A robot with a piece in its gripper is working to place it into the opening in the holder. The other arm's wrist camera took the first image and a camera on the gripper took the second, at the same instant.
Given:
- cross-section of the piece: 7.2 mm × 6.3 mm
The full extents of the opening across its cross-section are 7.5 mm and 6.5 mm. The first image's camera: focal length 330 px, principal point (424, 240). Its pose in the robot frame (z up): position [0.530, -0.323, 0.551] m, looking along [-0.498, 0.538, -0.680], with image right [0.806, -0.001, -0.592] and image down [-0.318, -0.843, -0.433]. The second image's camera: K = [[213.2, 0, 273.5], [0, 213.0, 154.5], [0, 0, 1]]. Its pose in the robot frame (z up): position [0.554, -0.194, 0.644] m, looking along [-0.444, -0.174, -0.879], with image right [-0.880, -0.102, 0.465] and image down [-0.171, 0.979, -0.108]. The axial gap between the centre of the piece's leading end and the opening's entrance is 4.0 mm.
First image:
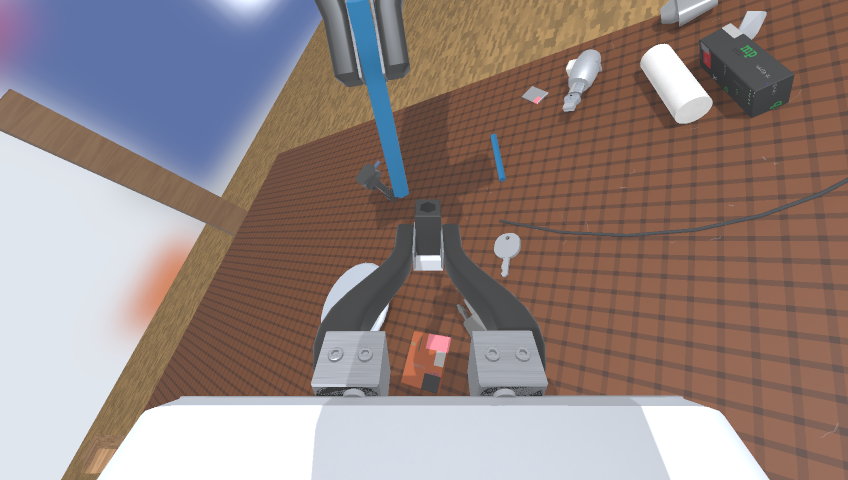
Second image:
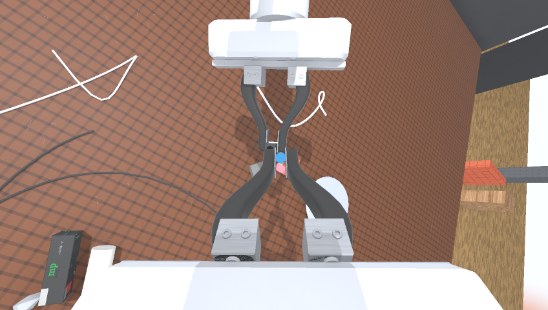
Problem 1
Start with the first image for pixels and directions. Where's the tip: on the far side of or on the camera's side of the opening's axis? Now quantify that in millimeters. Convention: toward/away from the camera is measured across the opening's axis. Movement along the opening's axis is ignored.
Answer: far side, 5.3 mm
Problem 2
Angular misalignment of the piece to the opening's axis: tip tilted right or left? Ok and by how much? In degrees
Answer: right, 7.0°
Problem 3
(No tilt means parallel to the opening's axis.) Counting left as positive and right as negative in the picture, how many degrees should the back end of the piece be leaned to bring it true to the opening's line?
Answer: -7.0°
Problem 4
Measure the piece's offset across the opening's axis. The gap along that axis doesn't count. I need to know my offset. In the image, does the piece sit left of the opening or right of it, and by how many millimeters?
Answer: Left of it, 11.0 mm
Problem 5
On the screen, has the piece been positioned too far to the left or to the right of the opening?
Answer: It has been positioned too far to the left.
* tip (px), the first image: (401, 193)
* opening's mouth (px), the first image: (427, 207)
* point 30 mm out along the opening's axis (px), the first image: (427, 142)
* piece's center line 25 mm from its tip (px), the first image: (389, 140)
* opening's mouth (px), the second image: (269, 149)
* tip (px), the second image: (280, 155)
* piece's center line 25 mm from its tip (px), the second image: (280, 156)
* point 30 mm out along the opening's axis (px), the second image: (263, 150)
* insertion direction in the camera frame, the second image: [0.15, -0.05, 0.99]
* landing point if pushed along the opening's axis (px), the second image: (281, 155)
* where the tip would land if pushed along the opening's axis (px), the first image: (402, 200)
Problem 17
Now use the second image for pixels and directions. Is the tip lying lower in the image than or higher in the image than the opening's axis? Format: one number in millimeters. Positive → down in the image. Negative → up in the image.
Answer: 5.6
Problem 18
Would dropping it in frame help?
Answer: No
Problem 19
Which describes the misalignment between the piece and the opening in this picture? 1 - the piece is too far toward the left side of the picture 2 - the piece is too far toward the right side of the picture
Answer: 2
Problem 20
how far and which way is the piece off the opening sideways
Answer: 10.9 mm right
